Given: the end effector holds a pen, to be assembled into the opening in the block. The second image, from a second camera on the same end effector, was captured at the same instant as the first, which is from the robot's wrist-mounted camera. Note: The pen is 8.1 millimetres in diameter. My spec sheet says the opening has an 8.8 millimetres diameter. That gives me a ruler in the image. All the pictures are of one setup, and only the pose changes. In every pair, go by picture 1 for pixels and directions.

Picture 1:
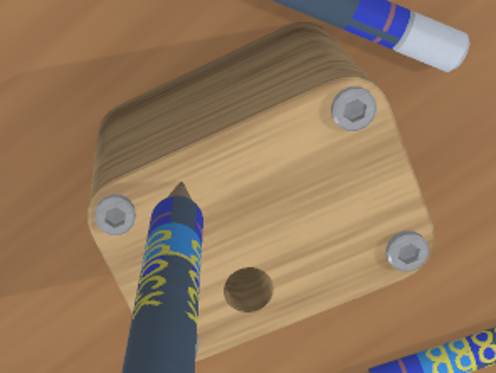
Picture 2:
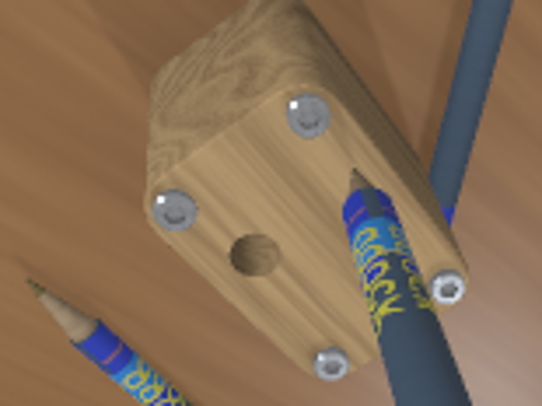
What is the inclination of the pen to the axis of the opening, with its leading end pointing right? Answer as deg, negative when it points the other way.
5
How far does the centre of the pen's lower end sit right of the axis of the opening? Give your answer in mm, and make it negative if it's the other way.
-7.8
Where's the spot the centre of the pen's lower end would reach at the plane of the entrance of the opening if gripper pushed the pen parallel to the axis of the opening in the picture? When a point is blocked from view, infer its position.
[181, 182]
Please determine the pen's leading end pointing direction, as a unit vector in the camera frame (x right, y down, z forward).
[0.13, -0.46, 0.88]
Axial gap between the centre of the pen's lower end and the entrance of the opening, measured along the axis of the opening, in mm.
0.6 mm

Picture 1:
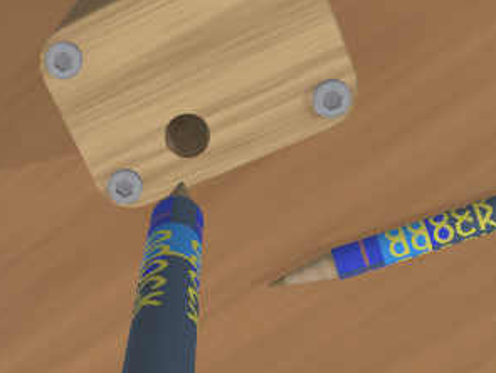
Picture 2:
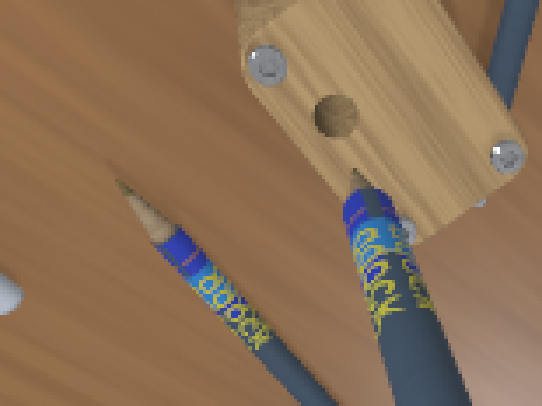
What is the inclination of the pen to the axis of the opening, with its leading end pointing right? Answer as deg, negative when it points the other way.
0
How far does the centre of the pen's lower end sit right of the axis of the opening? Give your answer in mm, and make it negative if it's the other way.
0.0
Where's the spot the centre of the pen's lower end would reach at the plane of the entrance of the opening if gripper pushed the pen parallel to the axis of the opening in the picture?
[187, 136]
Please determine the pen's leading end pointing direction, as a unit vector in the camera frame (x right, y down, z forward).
[0.13, -0.46, 0.88]
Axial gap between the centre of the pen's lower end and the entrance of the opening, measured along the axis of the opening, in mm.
28.2 mm

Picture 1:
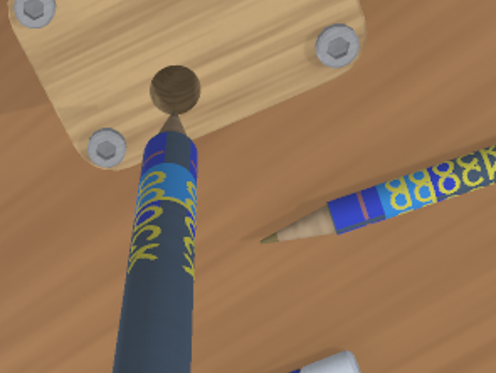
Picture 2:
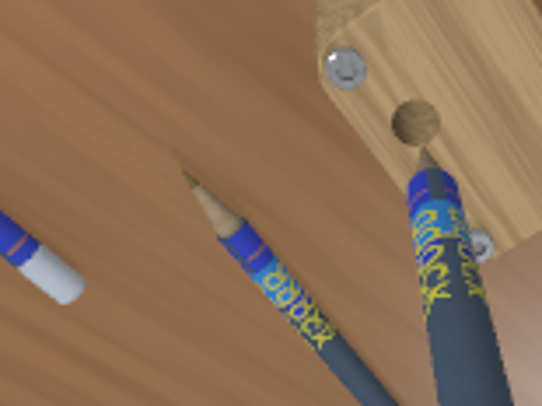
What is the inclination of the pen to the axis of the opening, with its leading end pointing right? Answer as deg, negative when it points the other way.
1
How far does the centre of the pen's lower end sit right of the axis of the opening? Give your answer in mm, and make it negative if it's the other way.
0.0
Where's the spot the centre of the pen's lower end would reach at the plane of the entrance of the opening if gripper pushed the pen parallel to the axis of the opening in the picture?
[175, 89]
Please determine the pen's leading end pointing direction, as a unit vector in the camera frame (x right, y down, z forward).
[0.11, -0.55, 0.82]
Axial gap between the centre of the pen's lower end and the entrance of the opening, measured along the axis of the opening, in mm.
11.8 mm

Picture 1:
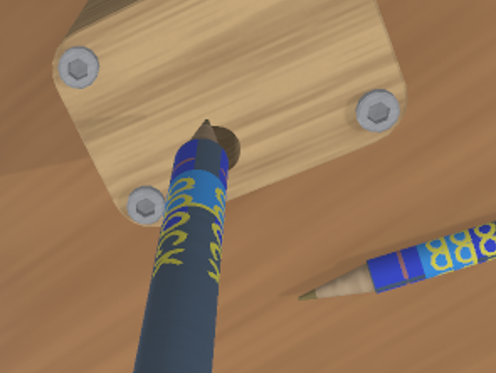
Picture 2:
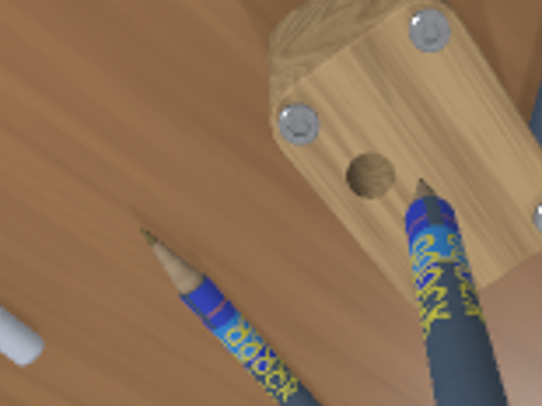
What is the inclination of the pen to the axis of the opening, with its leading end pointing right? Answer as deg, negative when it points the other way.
1
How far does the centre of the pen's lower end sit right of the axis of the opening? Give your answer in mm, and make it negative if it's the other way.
-1.8
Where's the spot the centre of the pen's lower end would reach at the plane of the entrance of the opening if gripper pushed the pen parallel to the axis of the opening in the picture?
[208, 104]
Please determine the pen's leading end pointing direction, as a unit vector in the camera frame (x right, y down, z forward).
[0.16, -0.54, 0.83]
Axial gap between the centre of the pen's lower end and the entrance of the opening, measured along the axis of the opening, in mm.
9.4 mm

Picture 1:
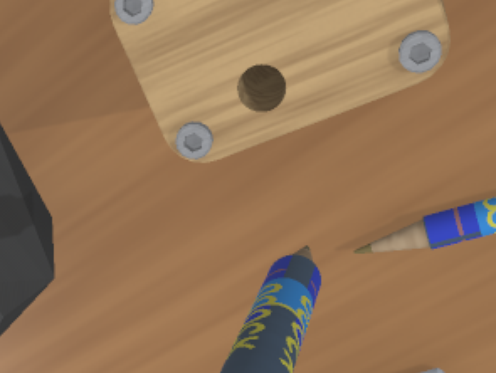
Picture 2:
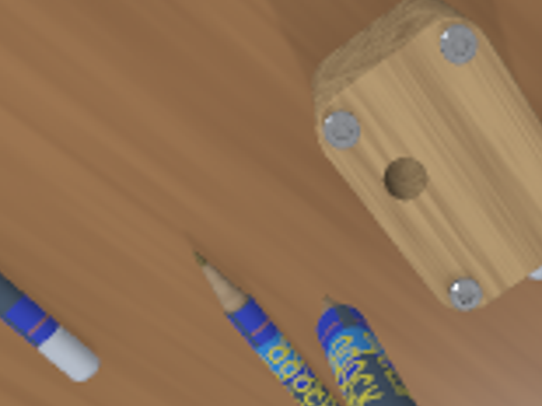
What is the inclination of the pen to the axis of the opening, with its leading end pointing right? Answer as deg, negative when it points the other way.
5
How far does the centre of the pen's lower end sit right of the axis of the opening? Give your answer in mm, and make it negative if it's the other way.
14.1
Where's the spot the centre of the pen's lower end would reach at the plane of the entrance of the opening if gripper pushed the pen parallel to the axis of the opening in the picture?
[315, 192]
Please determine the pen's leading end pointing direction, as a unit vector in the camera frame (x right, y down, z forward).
[0.32, -0.36, 0.88]
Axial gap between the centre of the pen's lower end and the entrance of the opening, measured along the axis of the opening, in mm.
25.2 mm

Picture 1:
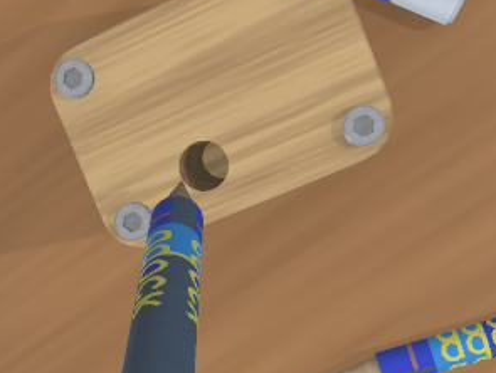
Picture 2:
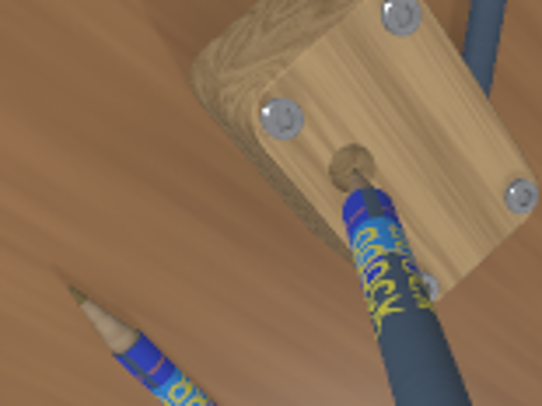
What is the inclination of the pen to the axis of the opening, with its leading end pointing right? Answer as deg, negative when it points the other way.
-5
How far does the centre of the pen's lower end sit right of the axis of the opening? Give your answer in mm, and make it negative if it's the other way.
-2.6
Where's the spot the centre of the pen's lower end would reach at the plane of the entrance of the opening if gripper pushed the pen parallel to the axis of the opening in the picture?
[188, 180]
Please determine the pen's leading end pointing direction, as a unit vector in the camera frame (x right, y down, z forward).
[0.13, -0.46, 0.88]
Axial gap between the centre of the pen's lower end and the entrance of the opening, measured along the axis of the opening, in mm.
9.4 mm
